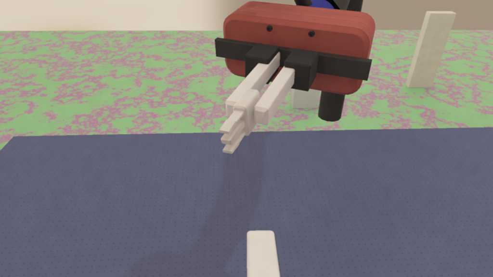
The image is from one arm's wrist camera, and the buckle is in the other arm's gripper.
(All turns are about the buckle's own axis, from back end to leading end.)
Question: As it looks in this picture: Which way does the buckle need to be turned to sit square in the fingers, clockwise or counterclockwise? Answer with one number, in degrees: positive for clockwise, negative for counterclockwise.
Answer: 4.7
